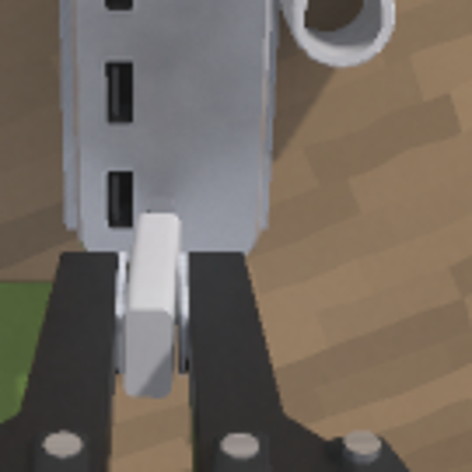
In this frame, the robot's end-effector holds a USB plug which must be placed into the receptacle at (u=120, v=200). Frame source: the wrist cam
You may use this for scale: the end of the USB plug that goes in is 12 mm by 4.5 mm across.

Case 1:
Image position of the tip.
(160, 225)
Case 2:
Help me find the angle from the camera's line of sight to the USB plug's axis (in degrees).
27°
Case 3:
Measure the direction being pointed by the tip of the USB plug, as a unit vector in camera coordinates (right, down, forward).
[0.04, -0.41, 0.91]
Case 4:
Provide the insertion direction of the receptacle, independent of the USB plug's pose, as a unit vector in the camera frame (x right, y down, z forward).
[-0.01, -0.39, 0.92]
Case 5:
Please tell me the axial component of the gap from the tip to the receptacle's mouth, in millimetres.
10.0 mm
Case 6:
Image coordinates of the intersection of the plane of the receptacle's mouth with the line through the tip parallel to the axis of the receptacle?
(160, 203)
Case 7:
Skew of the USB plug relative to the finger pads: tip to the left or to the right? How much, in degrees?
right, 3°
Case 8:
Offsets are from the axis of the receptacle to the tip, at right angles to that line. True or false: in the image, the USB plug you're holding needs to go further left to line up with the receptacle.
True
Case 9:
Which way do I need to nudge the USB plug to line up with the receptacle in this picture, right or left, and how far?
Left, 8.1 mm
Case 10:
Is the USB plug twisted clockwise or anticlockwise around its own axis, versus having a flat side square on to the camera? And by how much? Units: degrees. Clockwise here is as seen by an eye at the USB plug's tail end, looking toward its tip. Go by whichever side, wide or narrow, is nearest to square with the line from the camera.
anticlockwise, 5°
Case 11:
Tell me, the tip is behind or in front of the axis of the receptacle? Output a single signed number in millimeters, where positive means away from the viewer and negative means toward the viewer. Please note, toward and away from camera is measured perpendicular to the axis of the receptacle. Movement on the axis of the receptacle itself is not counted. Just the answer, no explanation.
+0.5
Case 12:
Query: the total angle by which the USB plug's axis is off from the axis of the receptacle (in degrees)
3°
